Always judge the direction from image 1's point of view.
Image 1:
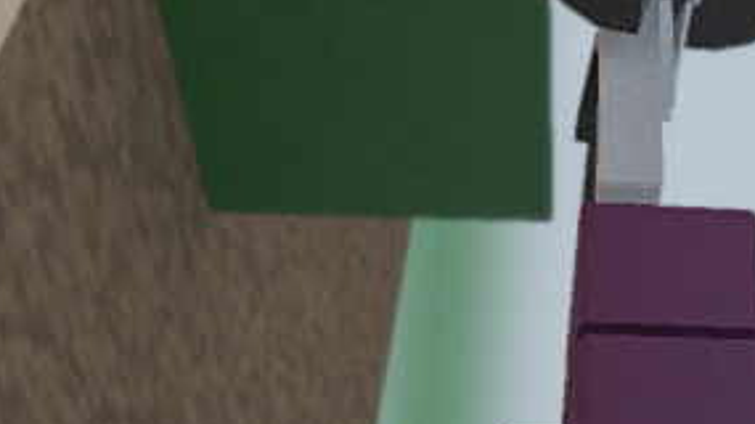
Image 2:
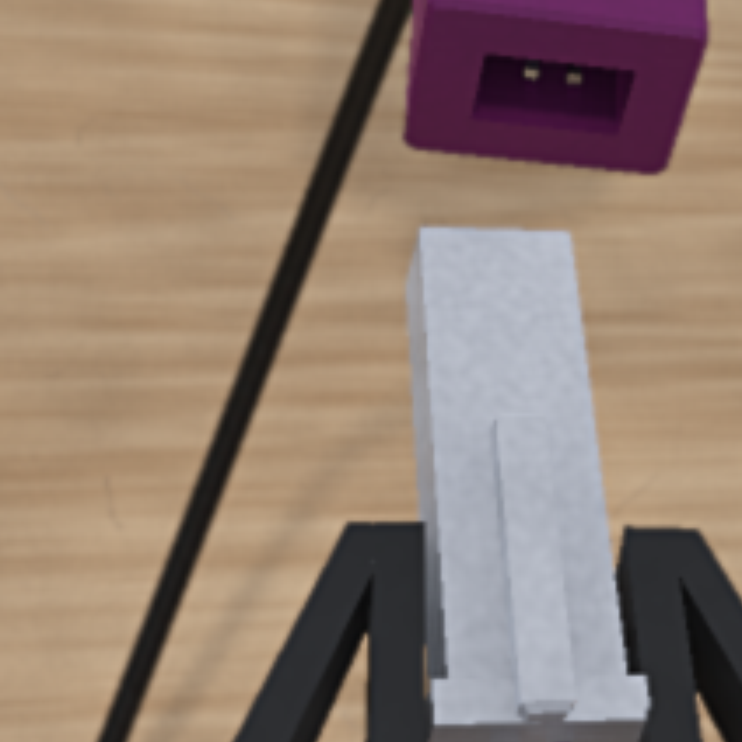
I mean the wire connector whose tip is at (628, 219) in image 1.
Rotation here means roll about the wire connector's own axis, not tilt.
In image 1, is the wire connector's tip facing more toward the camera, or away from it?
Toward
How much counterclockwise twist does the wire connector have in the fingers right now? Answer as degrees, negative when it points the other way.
4.3
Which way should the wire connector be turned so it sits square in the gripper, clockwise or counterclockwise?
Clockwise
